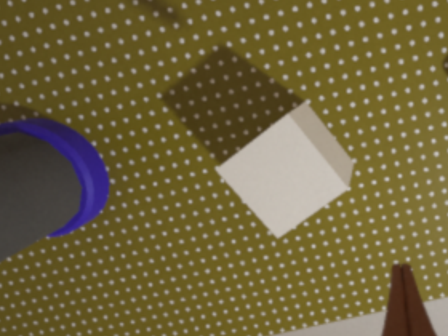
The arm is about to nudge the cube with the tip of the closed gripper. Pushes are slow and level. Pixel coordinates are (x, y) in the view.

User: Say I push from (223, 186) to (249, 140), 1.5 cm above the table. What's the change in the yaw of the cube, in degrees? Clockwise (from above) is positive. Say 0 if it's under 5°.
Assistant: 23

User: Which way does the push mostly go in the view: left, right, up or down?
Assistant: up
